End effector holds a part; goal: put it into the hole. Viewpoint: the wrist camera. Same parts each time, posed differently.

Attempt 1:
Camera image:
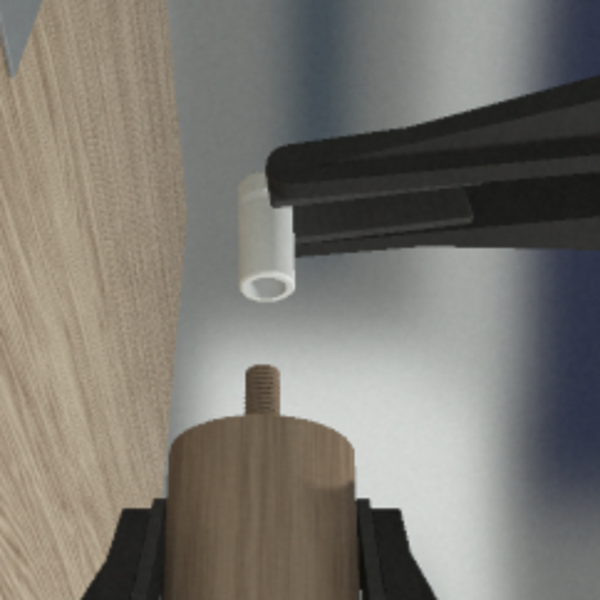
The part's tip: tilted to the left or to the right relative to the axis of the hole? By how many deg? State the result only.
1° right
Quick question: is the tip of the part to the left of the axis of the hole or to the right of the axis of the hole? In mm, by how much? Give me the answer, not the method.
0.9 mm left
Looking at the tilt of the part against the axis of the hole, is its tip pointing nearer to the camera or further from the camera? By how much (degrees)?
3° further
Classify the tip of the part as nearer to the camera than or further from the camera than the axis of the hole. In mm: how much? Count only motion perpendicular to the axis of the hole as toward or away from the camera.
1.2 mm further
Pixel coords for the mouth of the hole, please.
[266, 288]

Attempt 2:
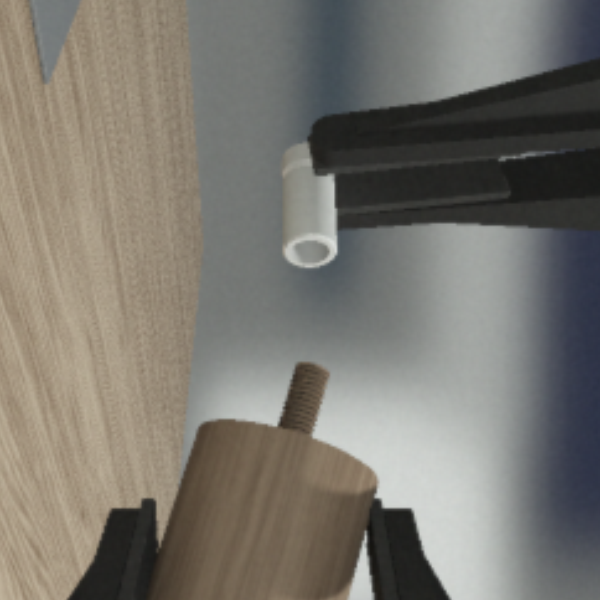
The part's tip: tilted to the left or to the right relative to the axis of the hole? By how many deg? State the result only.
17° right
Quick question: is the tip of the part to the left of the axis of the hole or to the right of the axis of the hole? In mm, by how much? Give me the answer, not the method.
0.0 mm
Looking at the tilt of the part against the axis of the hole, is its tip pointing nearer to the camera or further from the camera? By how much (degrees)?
8° nearer
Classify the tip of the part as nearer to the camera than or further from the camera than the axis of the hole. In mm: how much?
1.3 mm nearer
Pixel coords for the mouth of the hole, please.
[309, 252]

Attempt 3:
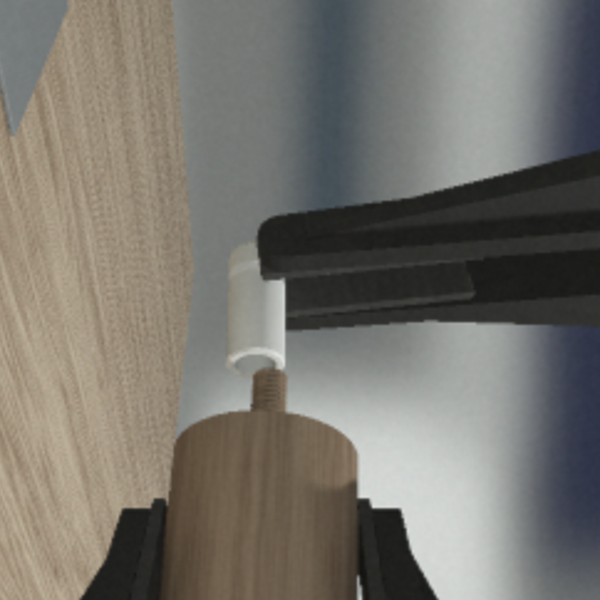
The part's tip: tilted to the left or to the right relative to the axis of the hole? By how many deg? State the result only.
2° right
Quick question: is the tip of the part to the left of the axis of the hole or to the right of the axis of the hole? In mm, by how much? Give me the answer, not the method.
2.5 mm right
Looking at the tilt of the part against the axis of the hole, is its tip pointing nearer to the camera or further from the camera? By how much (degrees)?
3° further
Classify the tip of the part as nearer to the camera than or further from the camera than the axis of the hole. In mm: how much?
3.2 mm further
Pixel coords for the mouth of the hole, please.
[255, 365]

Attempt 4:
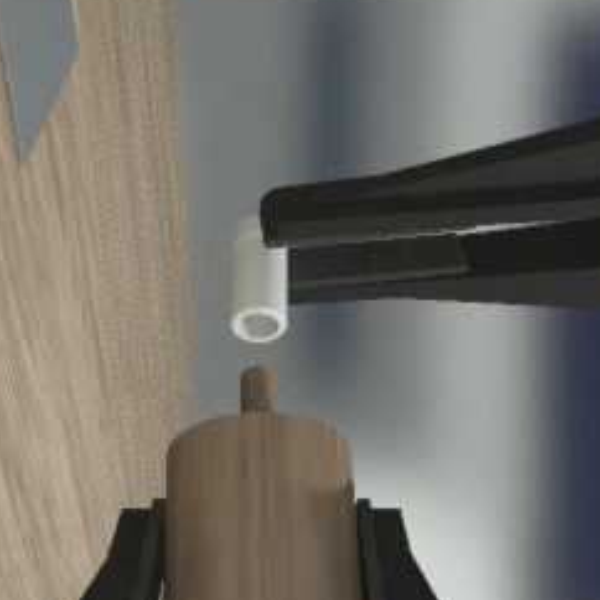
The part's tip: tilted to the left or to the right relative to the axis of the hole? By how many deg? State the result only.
2° left
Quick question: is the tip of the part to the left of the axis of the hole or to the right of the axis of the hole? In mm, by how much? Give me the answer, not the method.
0.0 mm
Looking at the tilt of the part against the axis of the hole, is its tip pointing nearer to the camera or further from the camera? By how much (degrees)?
3° nearer
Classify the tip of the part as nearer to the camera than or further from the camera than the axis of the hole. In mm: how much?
1.6 mm further
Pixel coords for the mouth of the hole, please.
[258, 326]

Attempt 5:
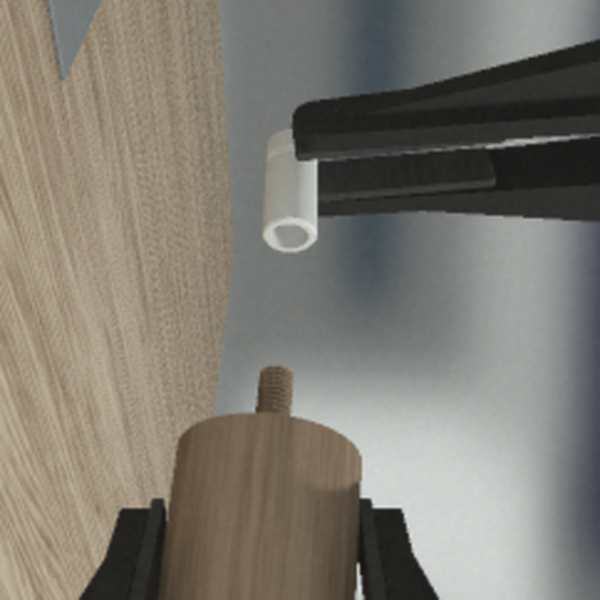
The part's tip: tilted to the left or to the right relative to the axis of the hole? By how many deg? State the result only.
3° right
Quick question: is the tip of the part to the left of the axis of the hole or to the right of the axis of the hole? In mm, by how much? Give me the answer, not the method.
1.3 mm left
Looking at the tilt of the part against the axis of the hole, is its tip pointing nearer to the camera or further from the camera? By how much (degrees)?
1° further
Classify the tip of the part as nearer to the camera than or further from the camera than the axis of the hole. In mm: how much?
4.0 mm further
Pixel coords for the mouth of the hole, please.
[289, 236]

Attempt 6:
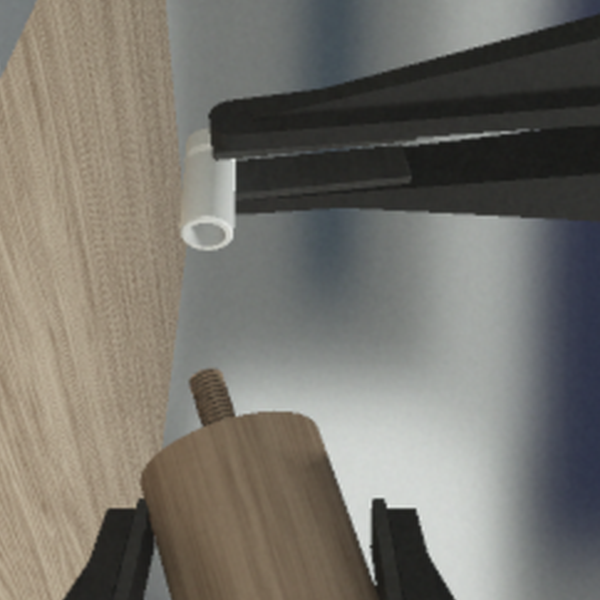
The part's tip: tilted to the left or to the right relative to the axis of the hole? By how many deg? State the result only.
18° left
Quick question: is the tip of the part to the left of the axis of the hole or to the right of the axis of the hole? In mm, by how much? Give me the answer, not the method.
1.1 mm right
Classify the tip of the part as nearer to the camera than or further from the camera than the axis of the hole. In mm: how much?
1.4 mm further
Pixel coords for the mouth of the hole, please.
[206, 234]

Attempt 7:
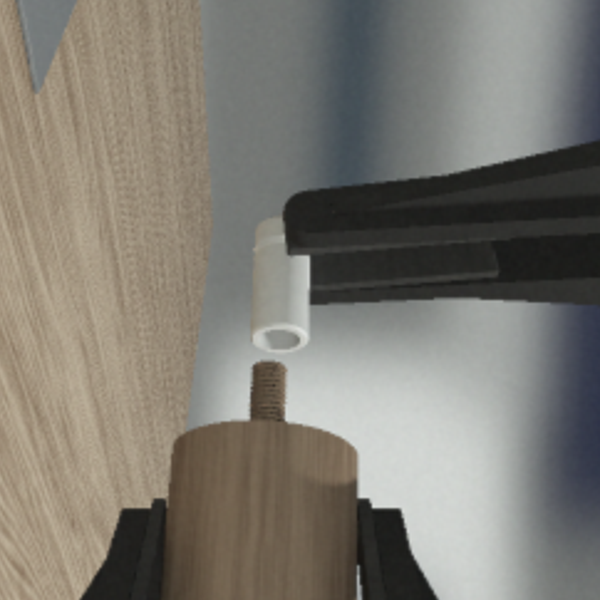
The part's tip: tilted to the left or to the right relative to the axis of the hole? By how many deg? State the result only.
1° right
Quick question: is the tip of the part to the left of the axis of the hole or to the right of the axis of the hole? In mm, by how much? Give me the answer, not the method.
1.4 mm left
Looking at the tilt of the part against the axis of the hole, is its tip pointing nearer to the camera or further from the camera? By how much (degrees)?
2° nearer
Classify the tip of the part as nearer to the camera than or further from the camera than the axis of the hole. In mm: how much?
0.7 mm further
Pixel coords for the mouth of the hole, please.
[279, 340]
